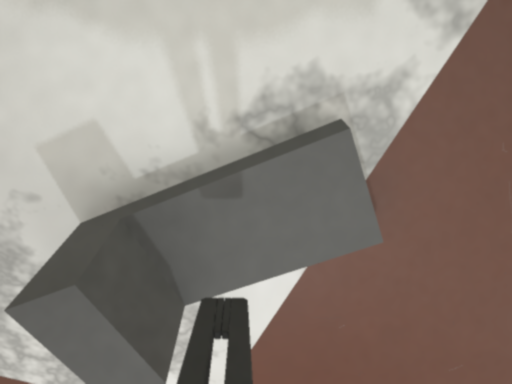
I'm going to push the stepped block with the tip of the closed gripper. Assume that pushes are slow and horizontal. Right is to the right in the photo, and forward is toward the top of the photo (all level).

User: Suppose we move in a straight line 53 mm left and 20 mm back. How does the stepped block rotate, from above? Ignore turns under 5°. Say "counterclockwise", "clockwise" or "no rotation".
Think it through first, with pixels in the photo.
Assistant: The push goes from (224, 300) to (93, 337).
In the photo, it goes mostly left.
The center of mass is at (185, 259). Projected to the push's height, it's at (169, 314).
The push's line passes through the center of mass.
Pushing left, through the center of mass, slides it with almost no turn.
Answer: no rotation
